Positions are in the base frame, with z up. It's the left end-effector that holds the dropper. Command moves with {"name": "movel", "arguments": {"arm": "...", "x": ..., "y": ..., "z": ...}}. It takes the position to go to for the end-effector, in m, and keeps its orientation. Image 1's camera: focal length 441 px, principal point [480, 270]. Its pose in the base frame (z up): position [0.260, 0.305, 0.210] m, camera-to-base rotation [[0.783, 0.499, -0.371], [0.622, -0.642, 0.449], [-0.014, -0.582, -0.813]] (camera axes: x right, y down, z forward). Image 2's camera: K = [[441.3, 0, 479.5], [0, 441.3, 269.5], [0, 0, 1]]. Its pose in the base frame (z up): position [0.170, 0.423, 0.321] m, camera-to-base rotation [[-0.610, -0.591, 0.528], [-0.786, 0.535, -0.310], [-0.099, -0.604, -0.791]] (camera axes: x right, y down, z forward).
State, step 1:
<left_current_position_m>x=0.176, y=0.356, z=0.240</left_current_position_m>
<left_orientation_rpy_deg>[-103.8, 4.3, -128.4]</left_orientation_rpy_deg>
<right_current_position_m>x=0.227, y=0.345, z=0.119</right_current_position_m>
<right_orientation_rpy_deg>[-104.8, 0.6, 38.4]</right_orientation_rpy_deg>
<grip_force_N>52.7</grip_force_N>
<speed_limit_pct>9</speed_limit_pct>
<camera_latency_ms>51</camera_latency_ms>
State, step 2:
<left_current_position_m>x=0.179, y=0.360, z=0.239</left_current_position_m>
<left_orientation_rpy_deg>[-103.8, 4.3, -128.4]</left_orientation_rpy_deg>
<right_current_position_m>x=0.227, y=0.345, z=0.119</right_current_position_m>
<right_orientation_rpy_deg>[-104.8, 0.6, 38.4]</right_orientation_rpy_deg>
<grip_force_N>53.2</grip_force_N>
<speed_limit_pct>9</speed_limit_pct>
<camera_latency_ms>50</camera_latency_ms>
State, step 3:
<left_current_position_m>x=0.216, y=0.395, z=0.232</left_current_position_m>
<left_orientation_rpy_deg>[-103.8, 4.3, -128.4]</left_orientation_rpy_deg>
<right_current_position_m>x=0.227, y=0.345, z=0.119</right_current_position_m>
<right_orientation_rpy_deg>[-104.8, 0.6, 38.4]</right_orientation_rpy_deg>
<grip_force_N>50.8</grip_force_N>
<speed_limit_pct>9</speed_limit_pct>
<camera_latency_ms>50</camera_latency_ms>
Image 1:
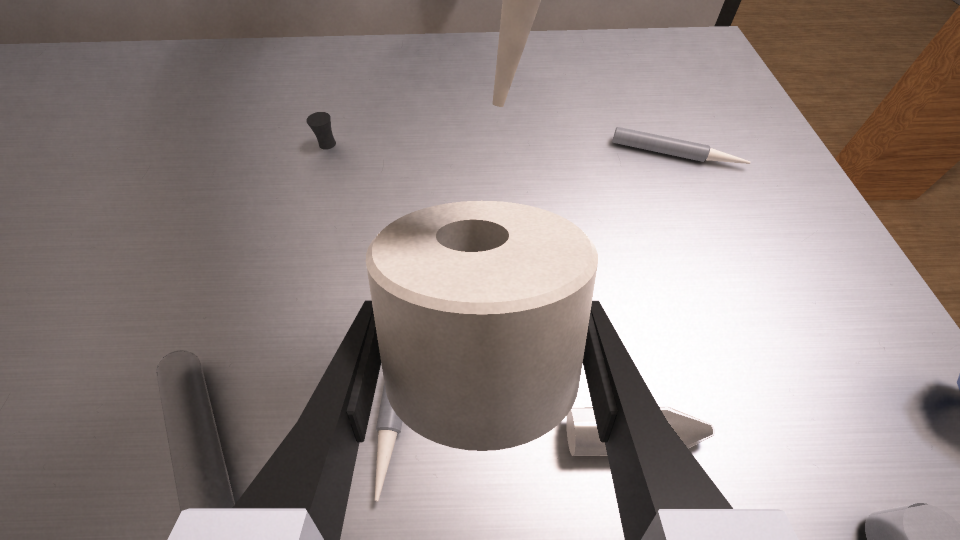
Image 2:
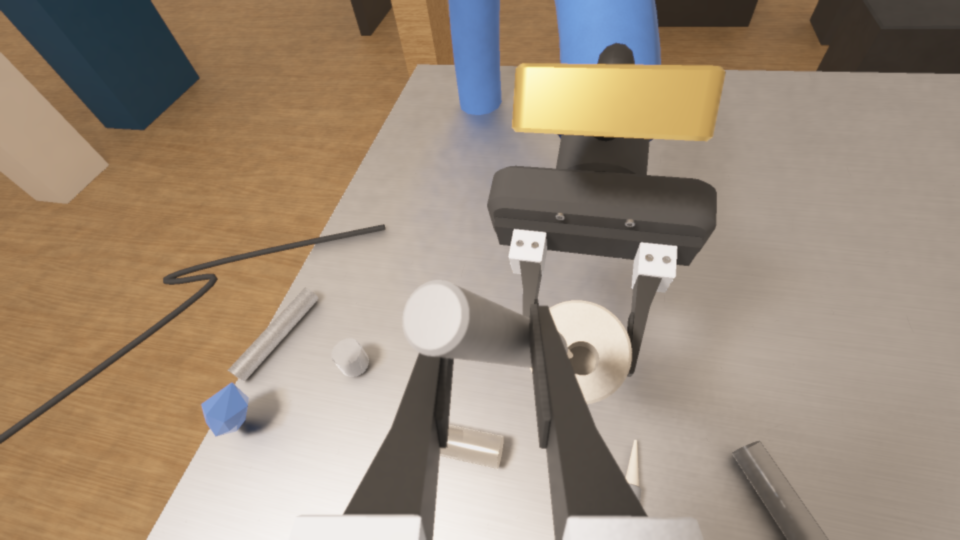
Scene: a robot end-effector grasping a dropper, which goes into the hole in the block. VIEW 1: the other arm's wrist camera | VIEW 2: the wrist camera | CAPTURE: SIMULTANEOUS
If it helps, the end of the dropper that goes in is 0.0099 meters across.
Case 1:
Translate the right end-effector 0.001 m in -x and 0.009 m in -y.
{"name": "movel", "arguments": {"arm": "right", "x": 0.226, "y": 0.336, "z": 0.119}}
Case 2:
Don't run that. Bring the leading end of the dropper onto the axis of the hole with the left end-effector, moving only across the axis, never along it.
{"name": "movel", "arguments": {"arm": "left", "x": 0.213, "y": 0.391, "z": 0.232}}
